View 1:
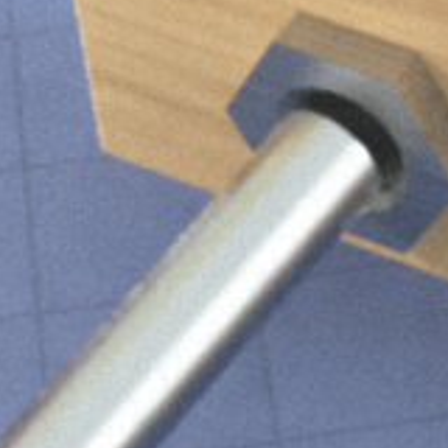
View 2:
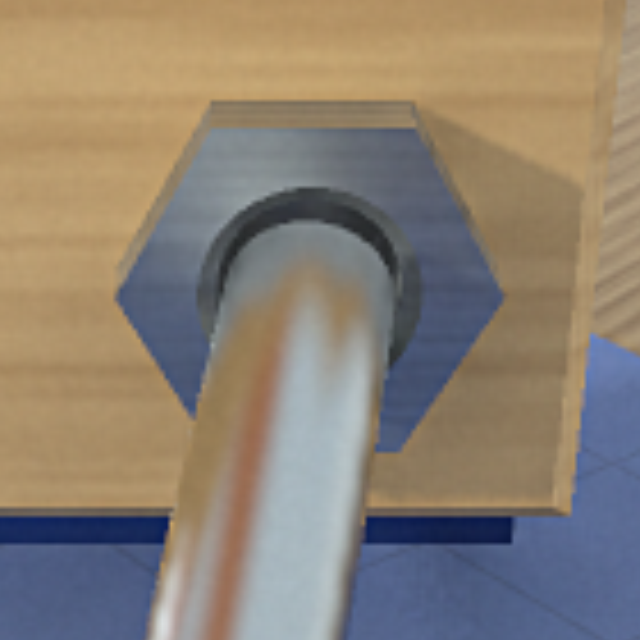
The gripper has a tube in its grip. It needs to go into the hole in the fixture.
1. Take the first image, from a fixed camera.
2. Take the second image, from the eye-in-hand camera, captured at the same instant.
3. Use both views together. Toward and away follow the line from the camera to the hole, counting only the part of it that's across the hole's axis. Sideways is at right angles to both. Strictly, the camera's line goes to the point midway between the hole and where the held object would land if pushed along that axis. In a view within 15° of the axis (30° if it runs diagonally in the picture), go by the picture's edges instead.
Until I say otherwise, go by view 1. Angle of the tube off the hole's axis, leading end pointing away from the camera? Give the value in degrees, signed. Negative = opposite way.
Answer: -11
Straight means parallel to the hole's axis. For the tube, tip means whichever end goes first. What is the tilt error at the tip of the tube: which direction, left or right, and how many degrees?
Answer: Right, 2°
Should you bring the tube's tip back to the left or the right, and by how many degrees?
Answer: The left, 2°
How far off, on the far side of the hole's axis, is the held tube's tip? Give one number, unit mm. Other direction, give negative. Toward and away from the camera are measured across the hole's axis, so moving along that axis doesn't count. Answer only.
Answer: -0.5
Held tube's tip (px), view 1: (332, 154)
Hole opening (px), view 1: (340, 150)
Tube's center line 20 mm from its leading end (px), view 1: (222, 279)
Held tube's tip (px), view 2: (309, 298)
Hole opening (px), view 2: (309, 298)
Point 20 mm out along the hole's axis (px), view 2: (317, 417)
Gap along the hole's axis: 1.5 mm
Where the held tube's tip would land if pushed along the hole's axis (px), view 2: (309, 290)
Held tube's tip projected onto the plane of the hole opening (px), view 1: (339, 146)
